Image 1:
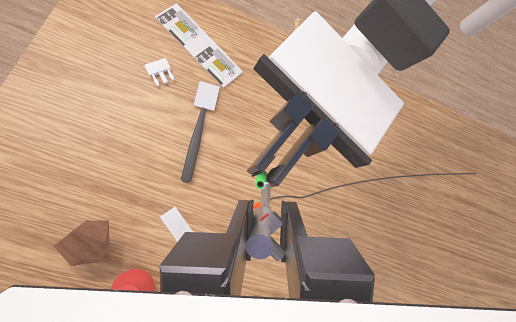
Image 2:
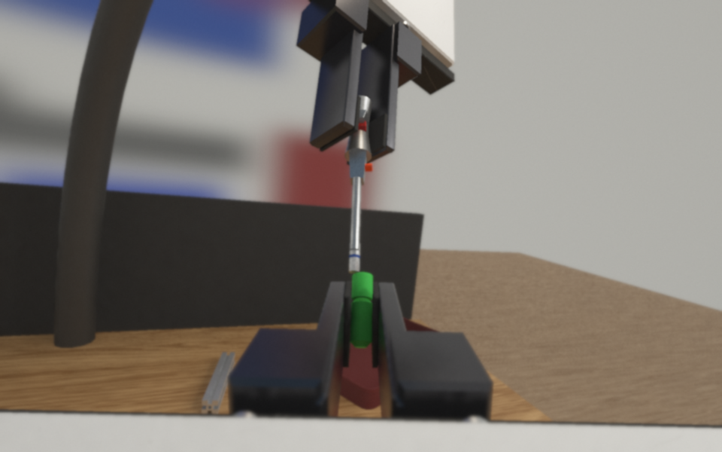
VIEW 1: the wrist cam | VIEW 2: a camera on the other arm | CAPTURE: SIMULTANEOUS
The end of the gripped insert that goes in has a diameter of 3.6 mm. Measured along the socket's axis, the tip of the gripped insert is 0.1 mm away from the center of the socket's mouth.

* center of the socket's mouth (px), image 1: [260, 184]
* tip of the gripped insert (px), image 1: [266, 184]
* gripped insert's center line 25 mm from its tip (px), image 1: [264, 199]
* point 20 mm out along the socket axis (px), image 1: [258, 195]
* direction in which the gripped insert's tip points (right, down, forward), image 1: [0.07, -0.24, 0.97]
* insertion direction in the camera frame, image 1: [0.07, -0.24, 0.97]
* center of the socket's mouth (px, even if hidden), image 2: [362, 275]
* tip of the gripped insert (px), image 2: [353, 272]
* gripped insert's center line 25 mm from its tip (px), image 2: [356, 207]
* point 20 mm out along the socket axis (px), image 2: [363, 223]
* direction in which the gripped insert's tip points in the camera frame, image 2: [-0.03, 0.91, -0.42]
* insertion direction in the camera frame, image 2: [-0.03, 0.91, -0.42]
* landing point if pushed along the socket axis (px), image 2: [353, 272]
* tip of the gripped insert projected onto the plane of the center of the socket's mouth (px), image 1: [266, 184]

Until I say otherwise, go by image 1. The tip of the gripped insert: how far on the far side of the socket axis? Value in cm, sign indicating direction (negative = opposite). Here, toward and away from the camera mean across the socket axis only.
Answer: -0.1

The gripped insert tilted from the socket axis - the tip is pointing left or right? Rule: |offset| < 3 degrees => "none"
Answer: none

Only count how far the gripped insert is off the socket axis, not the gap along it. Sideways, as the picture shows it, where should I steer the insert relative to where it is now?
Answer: Further left

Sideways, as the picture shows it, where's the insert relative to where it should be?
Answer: Too far right
